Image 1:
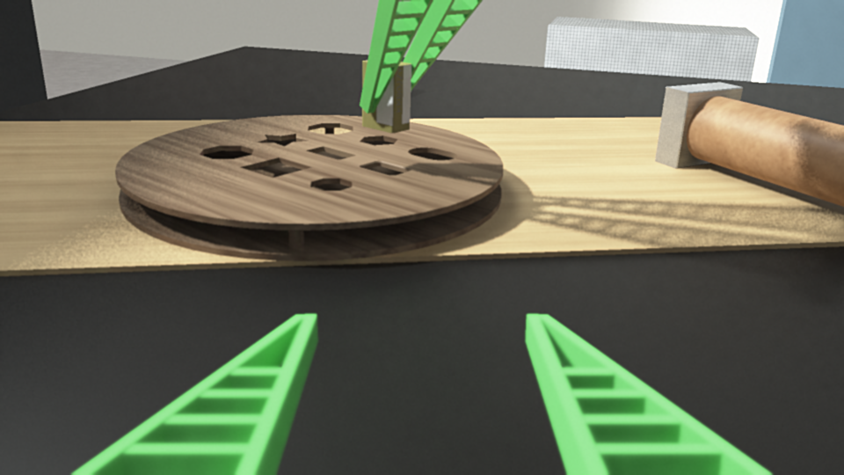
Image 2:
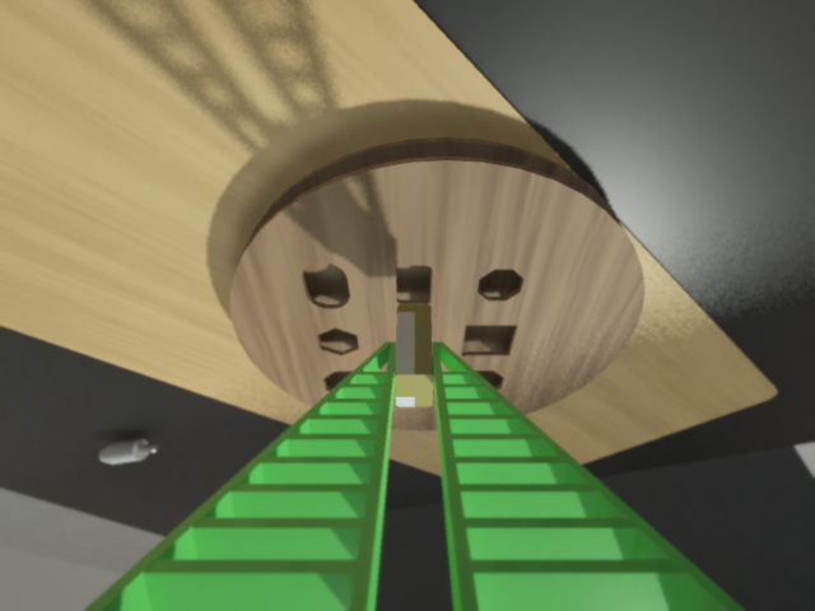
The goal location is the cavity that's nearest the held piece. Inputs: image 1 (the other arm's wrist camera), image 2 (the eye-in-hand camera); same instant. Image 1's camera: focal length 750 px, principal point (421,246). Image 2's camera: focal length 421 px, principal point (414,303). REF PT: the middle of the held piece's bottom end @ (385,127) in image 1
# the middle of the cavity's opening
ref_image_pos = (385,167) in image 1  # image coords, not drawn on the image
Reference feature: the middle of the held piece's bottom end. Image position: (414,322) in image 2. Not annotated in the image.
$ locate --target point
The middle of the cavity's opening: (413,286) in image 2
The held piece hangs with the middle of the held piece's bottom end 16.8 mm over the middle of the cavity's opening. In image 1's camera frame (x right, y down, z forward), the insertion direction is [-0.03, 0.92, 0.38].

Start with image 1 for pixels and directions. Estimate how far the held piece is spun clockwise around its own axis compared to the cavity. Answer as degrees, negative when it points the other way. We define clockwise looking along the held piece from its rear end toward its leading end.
0

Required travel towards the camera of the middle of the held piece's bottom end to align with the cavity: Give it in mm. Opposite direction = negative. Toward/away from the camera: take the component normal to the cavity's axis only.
-0.1

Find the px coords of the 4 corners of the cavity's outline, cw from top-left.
(358,166), (378,160), (412,169), (392,175)

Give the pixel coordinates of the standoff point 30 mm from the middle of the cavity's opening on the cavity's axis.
(386,94)

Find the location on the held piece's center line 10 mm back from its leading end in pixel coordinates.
(386,102)

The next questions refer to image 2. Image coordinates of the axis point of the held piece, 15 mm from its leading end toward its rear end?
(414,360)

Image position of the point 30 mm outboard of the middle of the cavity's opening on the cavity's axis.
(414,355)

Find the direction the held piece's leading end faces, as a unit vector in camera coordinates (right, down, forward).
[0.00, -0.73, 0.68]

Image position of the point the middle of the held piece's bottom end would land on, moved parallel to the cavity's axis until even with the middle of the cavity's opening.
(413,286)

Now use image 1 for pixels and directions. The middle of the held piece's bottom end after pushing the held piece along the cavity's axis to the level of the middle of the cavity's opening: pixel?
(385,168)
